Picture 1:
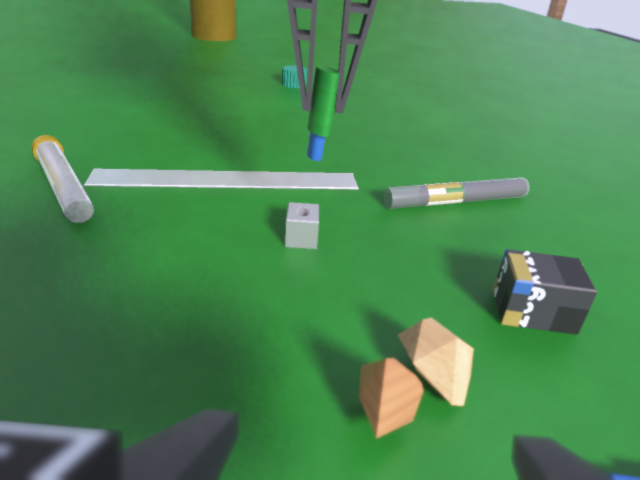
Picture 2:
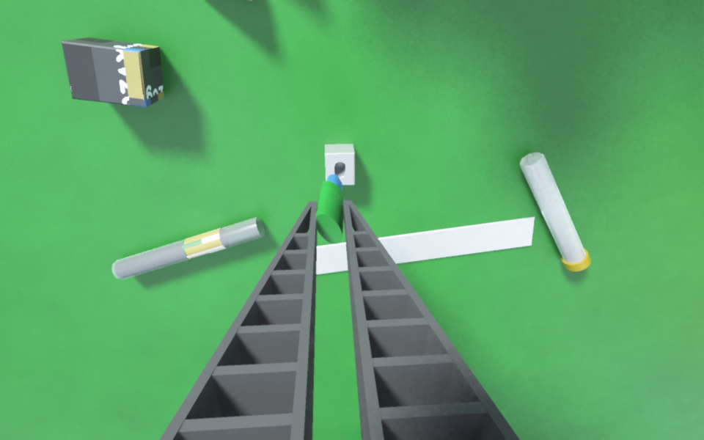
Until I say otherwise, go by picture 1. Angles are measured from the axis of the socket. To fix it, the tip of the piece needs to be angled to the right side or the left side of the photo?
It needs to be angled to the right side.
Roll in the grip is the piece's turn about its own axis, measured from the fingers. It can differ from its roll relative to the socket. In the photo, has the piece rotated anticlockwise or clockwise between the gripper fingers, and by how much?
It has rotated 28° anticlockwise between the fingers.
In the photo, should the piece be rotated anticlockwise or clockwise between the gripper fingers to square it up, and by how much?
It should be rotated 28° clockwise between the fingers.
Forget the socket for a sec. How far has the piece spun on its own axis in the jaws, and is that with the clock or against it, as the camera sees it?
28 degrees against the clock
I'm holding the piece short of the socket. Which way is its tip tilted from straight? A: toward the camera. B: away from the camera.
A
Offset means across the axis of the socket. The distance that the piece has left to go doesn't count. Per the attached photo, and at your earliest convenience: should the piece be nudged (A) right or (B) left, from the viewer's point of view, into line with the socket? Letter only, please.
B
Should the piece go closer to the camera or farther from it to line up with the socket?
Farther
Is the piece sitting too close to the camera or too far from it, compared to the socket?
Too close
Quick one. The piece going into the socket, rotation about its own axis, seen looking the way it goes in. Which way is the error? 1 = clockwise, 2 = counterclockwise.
2
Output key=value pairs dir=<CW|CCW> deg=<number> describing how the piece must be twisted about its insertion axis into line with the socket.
dir=CW deg=28
